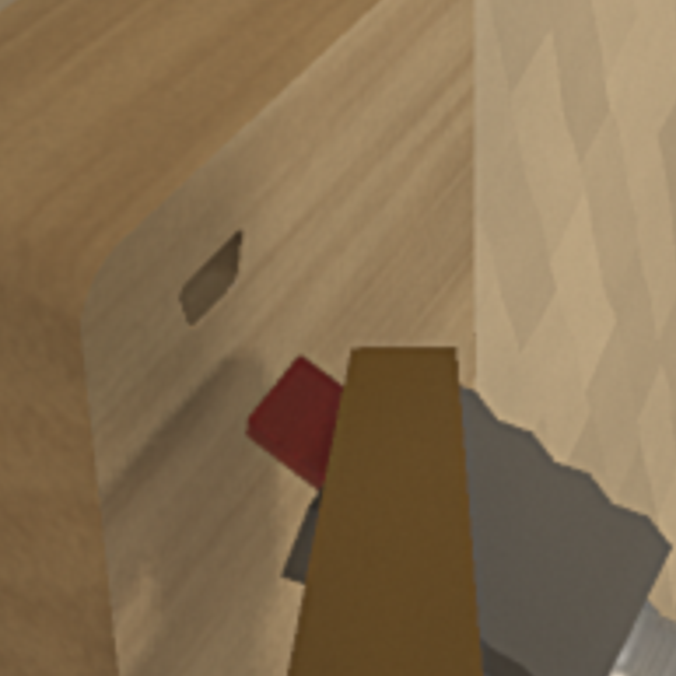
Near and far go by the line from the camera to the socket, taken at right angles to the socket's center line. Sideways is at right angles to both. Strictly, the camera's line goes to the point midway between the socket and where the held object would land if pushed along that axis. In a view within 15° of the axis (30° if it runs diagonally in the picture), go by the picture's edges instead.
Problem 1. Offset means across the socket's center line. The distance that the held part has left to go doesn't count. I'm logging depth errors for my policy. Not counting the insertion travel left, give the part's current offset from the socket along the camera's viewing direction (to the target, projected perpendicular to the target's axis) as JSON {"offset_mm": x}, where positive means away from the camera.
{"offset_mm": 4.6}
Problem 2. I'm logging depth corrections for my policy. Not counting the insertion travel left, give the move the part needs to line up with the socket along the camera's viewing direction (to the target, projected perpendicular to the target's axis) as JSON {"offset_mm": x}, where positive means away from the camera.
{"offset_mm": -4.6}
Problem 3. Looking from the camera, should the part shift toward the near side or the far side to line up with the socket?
Near side
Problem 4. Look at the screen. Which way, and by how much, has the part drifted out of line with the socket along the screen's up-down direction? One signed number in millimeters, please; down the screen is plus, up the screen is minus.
+5.4 mm
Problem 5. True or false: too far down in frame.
True
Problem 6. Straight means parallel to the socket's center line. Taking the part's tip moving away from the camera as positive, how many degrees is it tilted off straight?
-16°
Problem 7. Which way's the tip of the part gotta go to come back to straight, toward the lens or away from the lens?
Away
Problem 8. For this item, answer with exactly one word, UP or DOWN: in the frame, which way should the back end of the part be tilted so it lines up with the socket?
UP
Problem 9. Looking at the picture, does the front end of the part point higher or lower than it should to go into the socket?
higher
